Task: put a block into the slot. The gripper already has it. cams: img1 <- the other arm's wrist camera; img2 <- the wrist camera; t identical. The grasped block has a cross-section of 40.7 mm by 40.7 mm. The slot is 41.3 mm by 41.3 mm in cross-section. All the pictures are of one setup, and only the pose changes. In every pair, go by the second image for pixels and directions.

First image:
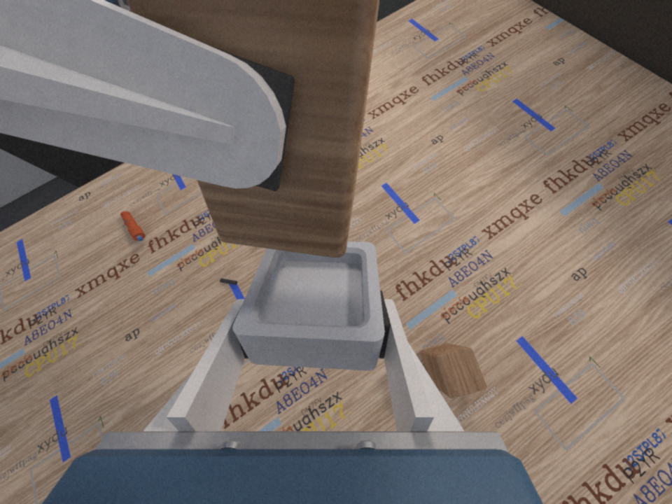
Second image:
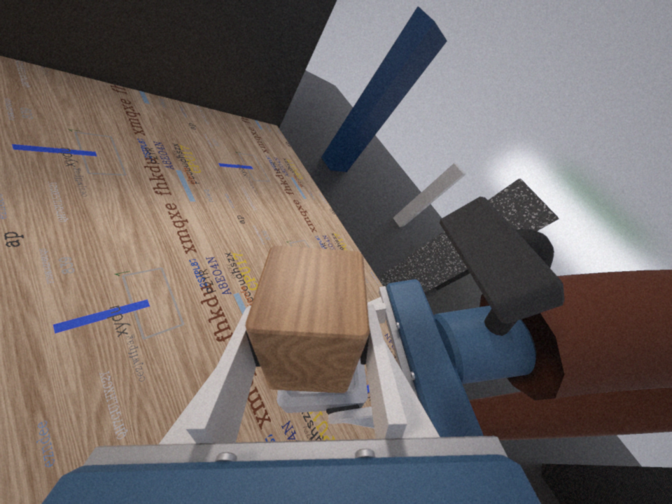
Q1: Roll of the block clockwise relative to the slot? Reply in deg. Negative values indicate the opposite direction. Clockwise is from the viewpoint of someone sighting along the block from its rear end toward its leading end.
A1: 4
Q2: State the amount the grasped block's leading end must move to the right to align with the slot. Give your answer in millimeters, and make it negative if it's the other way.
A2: 6.0
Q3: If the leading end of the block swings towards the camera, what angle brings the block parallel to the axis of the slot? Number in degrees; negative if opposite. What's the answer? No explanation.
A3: -4
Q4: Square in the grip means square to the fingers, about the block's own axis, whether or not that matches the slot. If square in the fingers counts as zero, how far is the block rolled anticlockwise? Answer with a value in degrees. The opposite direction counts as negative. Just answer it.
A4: -2
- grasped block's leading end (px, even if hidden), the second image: (311,350)

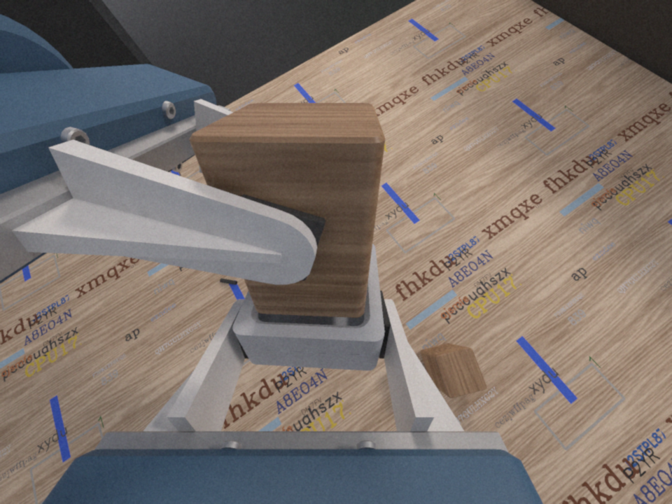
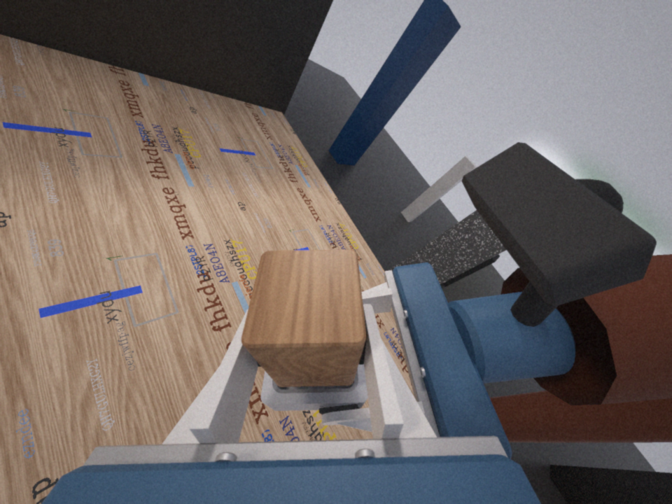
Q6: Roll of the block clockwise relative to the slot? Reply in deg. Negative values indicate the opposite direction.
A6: 0
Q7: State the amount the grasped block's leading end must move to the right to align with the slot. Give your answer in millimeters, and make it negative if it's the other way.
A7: 0.0
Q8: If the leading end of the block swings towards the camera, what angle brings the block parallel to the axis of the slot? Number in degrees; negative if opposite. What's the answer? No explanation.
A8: 0
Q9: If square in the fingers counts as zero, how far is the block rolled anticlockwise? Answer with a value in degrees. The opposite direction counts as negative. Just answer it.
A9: 0
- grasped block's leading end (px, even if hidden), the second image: (316,345)

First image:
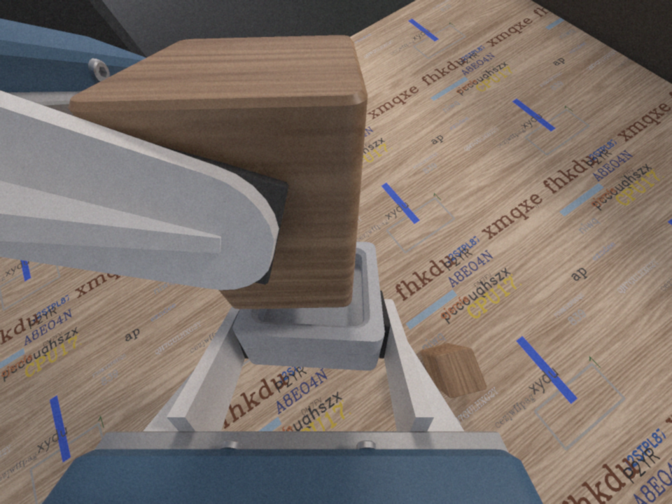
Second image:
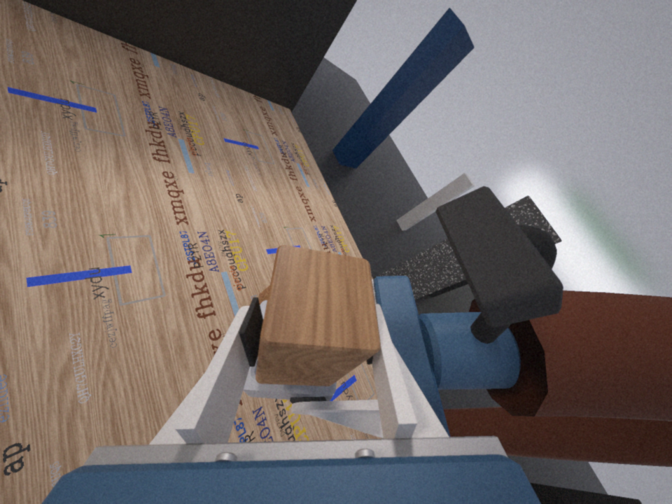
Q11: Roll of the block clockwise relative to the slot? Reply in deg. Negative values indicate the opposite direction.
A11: -4
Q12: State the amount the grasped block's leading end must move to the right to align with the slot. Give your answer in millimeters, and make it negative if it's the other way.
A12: -2.3
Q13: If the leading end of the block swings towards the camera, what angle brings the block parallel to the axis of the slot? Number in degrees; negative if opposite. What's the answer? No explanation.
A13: 2
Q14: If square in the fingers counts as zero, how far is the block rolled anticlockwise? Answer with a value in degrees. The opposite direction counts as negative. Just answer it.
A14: 0
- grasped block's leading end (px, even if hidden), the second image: (298,344)

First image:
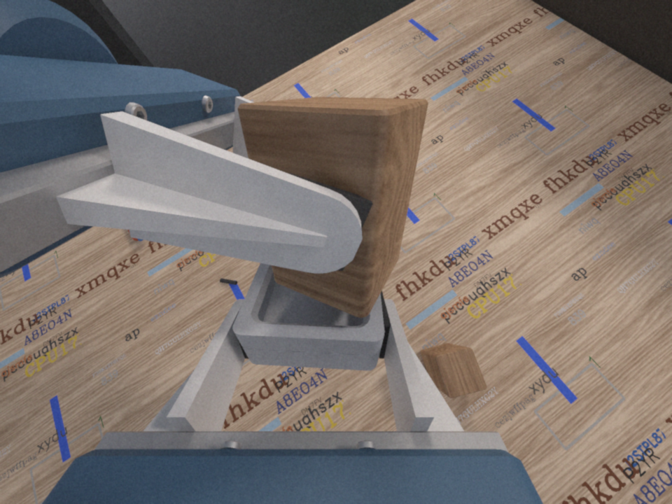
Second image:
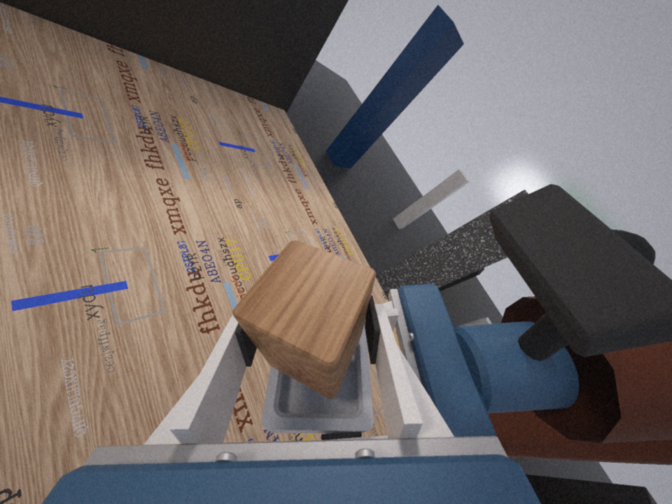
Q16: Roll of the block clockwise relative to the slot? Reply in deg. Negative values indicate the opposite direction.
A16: 25
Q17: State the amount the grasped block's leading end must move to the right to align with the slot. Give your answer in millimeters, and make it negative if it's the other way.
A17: 3.3
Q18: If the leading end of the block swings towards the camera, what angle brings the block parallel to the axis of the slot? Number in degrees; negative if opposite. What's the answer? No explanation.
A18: 0
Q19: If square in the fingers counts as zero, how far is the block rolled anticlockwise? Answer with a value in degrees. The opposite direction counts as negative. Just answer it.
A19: -27
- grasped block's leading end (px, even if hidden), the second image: (317,345)
